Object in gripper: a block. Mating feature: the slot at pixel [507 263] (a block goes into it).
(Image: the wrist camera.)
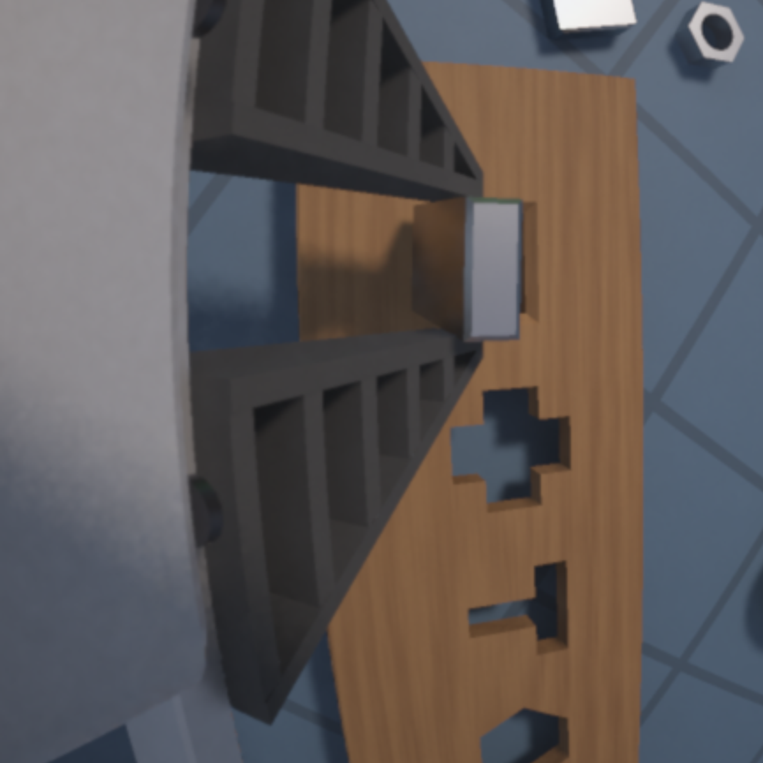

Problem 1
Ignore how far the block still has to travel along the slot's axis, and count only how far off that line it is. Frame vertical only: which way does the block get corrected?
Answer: Toward the bottom
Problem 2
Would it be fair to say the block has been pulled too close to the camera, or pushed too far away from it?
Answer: pulled
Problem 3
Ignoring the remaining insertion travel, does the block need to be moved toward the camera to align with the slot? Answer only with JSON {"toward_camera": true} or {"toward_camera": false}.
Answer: {"toward_camera": false}
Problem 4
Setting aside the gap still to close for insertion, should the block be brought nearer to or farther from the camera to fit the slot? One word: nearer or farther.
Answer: farther
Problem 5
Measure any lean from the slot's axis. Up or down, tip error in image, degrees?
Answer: Up 3.7°
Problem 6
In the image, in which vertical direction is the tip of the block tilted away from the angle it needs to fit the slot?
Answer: Up
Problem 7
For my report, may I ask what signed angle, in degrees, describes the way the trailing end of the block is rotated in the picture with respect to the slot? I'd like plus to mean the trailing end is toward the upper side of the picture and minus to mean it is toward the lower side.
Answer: -3.7°
